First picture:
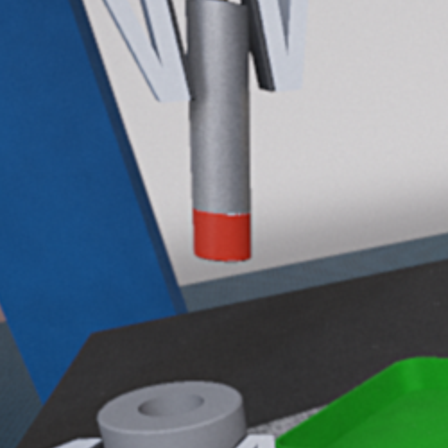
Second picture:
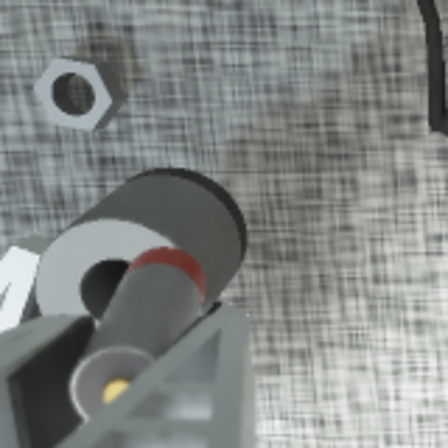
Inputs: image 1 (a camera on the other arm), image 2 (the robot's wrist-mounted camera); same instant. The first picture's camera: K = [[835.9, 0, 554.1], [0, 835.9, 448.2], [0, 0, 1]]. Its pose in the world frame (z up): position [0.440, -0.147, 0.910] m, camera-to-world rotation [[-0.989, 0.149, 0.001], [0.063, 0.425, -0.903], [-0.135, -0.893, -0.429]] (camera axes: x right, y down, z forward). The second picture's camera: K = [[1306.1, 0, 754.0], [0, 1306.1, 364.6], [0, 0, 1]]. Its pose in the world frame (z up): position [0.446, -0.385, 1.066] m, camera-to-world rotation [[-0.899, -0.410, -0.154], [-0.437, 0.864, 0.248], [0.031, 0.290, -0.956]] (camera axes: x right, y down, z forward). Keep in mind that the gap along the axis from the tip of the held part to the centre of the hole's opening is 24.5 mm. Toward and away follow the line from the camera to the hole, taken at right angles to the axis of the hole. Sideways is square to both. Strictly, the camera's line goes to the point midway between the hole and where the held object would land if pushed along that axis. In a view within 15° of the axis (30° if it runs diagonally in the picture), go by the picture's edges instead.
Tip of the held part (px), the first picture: (222, 257)
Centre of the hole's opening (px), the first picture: (171, 404)
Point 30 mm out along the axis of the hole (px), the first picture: (139, 244)
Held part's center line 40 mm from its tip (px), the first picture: (217, 26)
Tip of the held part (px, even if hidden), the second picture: (166, 281)
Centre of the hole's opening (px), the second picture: (118, 293)
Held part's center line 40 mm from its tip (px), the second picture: (126, 378)
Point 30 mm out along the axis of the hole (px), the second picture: (56, 358)
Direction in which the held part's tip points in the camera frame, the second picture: [-0.29, -0.34, 0.90]
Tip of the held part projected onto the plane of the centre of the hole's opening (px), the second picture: (206, 237)
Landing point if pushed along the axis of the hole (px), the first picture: (242, 377)
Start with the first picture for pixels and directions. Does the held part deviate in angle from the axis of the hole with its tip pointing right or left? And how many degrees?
Left, 8 degrees
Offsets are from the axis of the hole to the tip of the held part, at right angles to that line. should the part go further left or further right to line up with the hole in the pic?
further left
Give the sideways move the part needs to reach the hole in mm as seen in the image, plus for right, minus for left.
-13.6 mm
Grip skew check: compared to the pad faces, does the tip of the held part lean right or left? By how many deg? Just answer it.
Left, 12 degrees
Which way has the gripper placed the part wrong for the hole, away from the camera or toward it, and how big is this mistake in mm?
Away from the camera, 10.2 mm.
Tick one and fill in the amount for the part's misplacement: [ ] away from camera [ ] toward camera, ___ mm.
Away from camera, 10.2 mm
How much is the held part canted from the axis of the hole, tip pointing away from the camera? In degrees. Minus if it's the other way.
-1
